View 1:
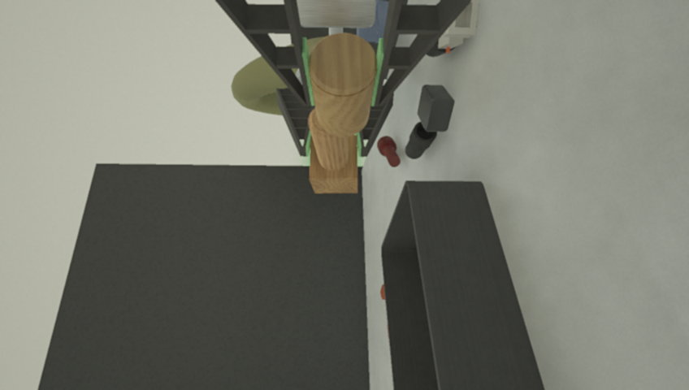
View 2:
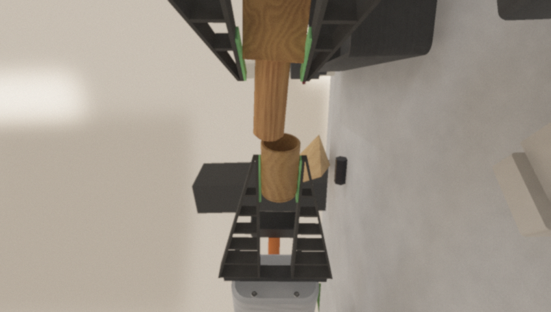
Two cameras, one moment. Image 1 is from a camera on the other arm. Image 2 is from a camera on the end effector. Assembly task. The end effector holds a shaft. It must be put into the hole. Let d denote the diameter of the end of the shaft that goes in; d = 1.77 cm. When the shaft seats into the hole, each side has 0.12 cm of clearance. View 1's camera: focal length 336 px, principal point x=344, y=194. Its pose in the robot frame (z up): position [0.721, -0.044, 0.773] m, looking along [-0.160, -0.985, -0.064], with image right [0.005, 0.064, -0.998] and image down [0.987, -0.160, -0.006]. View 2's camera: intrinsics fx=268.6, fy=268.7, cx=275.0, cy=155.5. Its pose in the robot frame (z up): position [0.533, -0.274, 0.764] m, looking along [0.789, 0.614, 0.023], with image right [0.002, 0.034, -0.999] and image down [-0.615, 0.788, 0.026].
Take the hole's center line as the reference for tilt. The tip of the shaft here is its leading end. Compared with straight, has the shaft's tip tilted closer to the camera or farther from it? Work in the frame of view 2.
Closer to the camera.

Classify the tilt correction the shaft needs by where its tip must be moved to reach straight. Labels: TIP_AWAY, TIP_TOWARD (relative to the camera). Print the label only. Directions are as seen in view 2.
TIP_AWAY

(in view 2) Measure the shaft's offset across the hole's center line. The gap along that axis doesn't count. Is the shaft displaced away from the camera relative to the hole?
Yes

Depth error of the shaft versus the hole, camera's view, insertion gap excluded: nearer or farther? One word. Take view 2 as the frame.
farther

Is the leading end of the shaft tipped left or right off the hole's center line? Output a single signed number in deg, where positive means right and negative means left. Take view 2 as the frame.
-2

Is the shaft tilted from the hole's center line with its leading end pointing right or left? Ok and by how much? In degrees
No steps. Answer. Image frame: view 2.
Left, 2°

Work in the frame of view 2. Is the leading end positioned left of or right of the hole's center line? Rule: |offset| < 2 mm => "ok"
Left

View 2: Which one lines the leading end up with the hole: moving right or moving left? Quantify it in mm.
Right, 7 mm
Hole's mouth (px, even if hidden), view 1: x=342, y=112
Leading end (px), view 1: x=326, y=118
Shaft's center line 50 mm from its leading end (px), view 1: x=334, y=160
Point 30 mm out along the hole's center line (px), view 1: x=342, y=139
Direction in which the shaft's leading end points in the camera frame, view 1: [-0.04, -0.28, -0.96]
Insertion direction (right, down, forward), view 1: [0.01, -0.22, -0.97]
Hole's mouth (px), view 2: x=280, y=142
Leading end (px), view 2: x=268, y=135
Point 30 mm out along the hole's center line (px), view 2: x=282, y=92
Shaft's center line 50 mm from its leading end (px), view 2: x=273, y=42
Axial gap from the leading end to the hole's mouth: 3 mm
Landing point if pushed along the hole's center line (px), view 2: x=268, y=140
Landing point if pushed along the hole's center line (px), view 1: x=326, y=115
